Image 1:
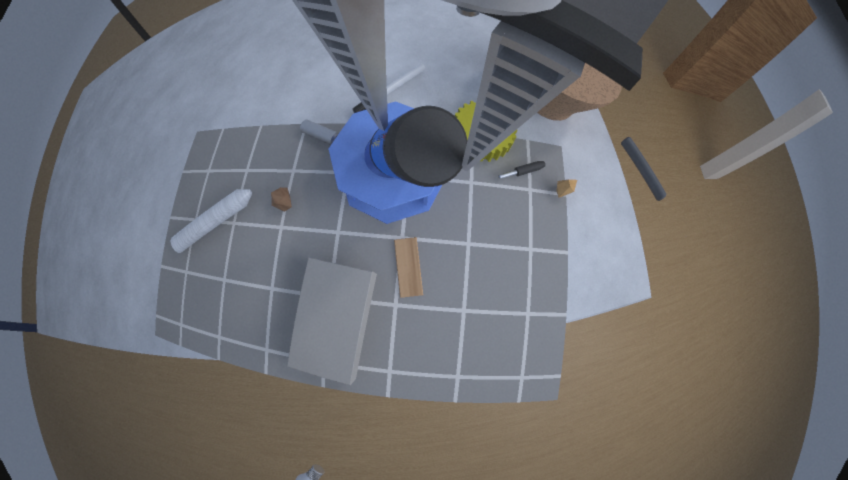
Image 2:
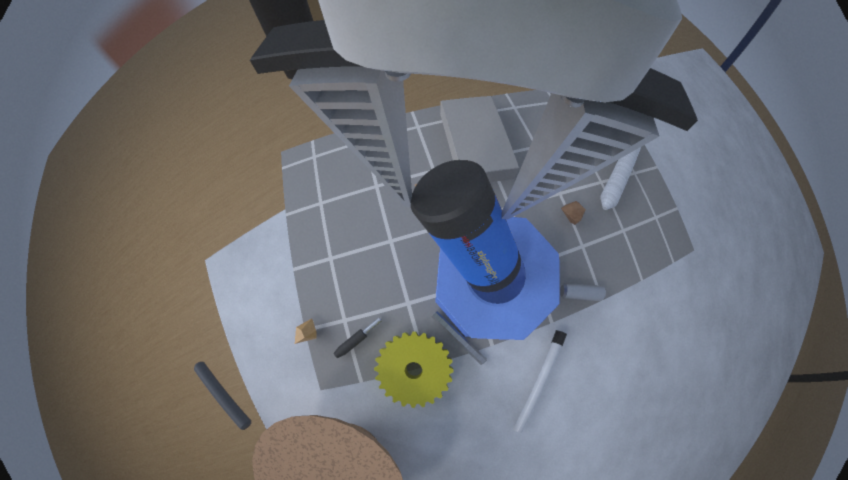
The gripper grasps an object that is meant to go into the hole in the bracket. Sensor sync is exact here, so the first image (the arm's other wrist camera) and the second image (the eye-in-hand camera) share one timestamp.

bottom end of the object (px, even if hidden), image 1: [396, 149]
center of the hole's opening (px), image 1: [391, 152]
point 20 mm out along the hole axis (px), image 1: [388, 138]
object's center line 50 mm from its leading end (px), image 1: [415, 147]
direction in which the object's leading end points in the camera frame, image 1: [-0.30, -0.27, 0.91]
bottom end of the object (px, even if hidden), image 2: [492, 266]
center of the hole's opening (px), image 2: [497, 273]
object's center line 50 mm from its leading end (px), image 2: [465, 220]
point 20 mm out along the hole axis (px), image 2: [504, 267]
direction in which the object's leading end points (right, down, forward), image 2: [0.45, 0.55, 0.70]
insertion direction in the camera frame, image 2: [0.03, 0.29, 0.96]
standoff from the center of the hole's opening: 13 mm
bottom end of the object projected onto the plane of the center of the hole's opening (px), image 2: [488, 270]
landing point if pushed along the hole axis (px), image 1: [397, 157]
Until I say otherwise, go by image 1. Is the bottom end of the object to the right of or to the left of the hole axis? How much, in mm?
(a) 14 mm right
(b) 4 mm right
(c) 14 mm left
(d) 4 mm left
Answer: b
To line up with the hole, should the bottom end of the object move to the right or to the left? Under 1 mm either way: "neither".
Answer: left
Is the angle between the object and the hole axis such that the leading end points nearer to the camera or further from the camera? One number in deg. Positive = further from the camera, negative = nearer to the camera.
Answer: +30
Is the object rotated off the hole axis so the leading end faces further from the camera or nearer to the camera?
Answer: further
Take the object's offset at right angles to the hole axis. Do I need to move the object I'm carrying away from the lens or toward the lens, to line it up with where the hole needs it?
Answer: I need to move it away from the lens.
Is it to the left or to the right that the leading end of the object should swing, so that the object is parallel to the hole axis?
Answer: right
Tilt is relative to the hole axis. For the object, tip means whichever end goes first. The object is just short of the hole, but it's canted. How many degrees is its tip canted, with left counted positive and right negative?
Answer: +12°
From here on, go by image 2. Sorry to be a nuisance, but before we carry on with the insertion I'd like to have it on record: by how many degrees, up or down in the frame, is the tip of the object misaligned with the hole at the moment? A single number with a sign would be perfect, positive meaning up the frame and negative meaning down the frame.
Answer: -19°
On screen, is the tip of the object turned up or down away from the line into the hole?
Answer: down
